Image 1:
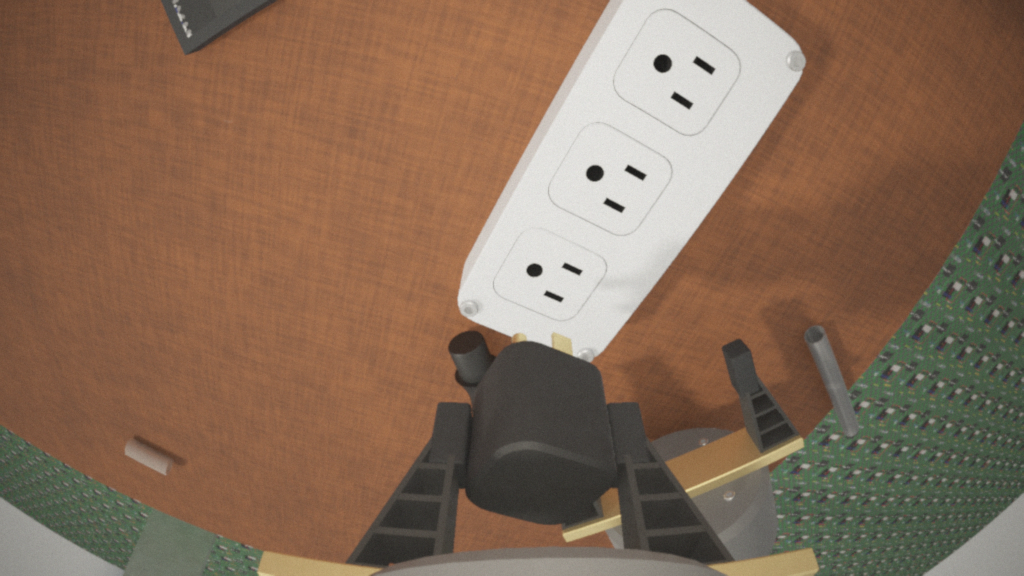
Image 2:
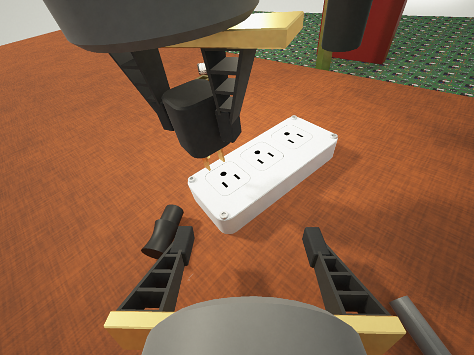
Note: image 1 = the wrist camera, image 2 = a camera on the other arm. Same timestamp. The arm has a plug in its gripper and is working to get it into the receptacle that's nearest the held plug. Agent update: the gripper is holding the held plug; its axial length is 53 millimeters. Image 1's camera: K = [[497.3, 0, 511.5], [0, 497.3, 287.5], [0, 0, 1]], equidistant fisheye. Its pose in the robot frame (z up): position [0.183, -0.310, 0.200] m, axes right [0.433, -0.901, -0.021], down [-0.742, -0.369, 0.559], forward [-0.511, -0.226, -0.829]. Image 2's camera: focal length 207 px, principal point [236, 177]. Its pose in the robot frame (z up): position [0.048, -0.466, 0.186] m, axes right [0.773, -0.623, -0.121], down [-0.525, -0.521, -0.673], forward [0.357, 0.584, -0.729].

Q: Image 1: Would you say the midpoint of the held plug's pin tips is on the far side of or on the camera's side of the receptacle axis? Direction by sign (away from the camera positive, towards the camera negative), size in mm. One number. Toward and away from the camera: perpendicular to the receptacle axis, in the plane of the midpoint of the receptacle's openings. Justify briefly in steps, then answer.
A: Image 1: tip at [536, 344], receptacle at [549, 277]
Image 2: tip at [211, 161], receptacle at [227, 177]
Let g be the gap along the axis, d the offset away from image 1's camera, and s the offset to the right in image 1
s ≈ -5.4 mm
In image 1 it looks 20.3 mm out along the axis: 0.54 g + 0.84 d + 0.02 s = 20.3
In image 2 it looks 14.5 mm out along the axis: 0.69 g - 0.61 d - 0.38 s = 14.5
Solving: g = 25.2 mm, d = 8.1 mm
Answer: 8.1

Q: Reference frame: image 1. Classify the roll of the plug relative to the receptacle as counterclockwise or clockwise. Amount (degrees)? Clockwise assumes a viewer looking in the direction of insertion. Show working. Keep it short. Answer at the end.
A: Across its tip, its midline runs from [512, 334] to [559, 353]
Matched to the receptacle, that would run from [512, 334] to [559, 353]
So it's rolled about 0°
Answer: 0°
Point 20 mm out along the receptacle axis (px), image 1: [552, 312]
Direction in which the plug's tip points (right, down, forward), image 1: [0.02, -0.56, 0.83]
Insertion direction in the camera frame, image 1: [0.02, -0.56, 0.83]
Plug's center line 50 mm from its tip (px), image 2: [193, 97]
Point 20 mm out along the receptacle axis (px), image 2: [223, 160]
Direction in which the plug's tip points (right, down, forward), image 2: [0.12, 0.68, 0.73]
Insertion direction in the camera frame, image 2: [0.12, 0.67, 0.73]
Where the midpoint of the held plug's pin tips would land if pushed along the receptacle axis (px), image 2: [217, 183]
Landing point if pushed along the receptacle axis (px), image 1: [535, 297]

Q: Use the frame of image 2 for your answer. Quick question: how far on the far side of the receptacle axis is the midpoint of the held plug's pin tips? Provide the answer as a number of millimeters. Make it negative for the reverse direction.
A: -3.6

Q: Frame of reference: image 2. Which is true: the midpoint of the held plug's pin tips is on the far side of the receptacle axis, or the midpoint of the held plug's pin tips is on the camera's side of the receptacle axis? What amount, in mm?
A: Camera's side, 3.6 mm
